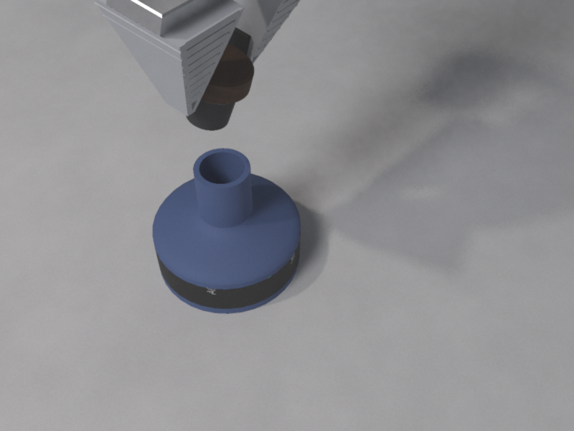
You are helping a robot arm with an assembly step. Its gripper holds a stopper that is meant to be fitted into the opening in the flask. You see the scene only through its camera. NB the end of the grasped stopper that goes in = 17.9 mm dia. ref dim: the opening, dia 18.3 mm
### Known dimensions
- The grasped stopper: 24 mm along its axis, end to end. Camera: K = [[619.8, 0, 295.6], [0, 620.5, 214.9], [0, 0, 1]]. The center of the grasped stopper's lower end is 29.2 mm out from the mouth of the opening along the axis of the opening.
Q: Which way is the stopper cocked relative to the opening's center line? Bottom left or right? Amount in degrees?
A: left, 14°

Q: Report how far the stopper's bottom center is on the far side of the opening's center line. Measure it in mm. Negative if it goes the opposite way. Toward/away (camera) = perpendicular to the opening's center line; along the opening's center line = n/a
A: -2.5

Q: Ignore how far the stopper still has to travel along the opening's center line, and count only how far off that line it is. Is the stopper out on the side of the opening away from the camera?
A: No
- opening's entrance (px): (221, 167)
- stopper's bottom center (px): (207, 115)
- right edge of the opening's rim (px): (244, 165)
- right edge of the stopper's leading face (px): (228, 118)
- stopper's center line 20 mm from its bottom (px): (216, 70)
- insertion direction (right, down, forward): [-0.02, 0.66, 0.75]
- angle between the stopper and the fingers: 0°
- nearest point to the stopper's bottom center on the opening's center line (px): (216, 110)
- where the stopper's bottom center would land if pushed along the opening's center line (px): (213, 172)
